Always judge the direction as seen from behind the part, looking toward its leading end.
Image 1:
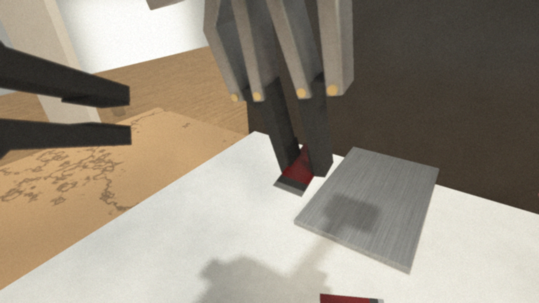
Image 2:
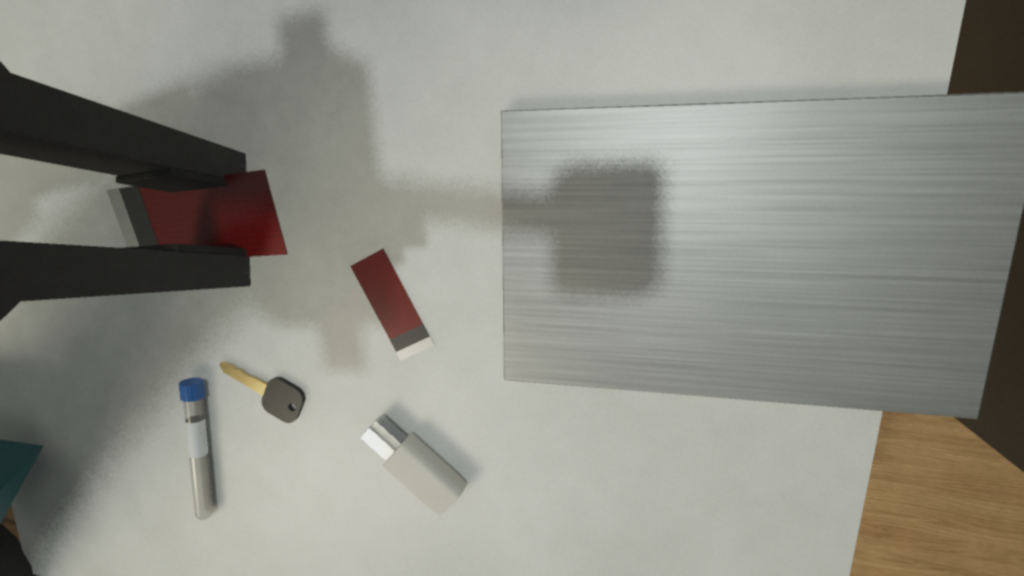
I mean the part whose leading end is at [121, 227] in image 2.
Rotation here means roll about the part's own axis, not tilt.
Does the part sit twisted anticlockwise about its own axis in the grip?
Yes
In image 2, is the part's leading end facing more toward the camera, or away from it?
Away
